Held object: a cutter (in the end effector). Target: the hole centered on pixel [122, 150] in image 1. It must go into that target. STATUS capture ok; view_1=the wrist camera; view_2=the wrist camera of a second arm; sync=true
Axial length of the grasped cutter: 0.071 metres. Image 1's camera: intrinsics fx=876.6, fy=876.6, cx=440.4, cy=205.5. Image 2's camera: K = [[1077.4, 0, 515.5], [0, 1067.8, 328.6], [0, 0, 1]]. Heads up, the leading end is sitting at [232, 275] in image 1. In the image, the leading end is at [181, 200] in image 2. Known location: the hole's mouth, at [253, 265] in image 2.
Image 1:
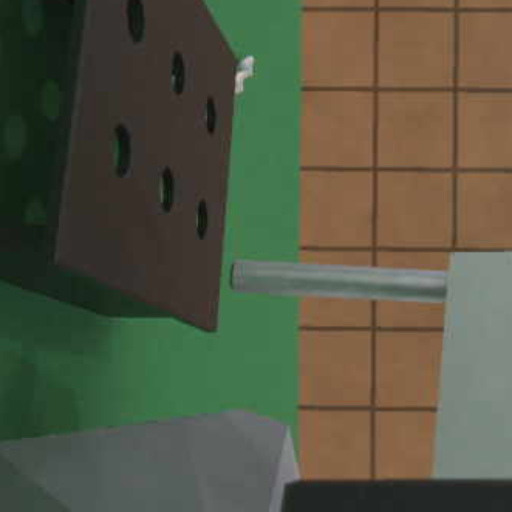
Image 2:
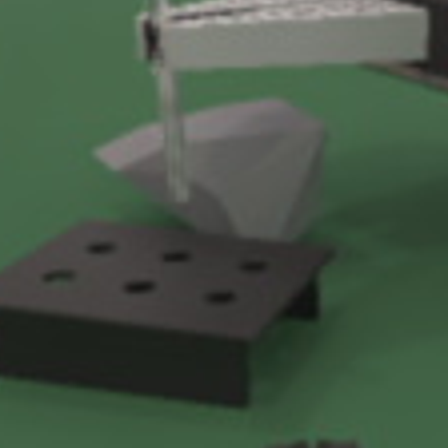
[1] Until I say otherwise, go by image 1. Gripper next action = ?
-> Tilt the cutter's rear end 3° up in the image and 3° toward the camera, pivoting on its leading end. Move the cutter 16.3 mm up in the image and 17.9 mm toward the camera. Then slide it straight in.
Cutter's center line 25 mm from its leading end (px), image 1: [408, 285]
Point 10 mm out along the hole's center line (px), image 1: [204, 151]
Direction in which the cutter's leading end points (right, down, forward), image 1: [-1.00, -0.06, -0.04]
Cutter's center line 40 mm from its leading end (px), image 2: [159, 22]
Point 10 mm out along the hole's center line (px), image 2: [251, 223]
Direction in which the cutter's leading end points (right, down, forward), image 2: [0.00, 0.92, 0.39]
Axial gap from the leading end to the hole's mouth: 9.1 mm
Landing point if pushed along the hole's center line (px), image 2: [184, 237]
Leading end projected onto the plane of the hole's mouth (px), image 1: [168, 275]
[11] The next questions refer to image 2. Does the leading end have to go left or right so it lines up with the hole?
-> Right
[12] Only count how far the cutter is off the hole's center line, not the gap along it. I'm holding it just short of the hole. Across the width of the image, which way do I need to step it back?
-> To the right.
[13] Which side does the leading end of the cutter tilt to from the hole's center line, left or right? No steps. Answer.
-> Right
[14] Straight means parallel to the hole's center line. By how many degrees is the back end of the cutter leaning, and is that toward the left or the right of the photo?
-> 3°, toward the left.
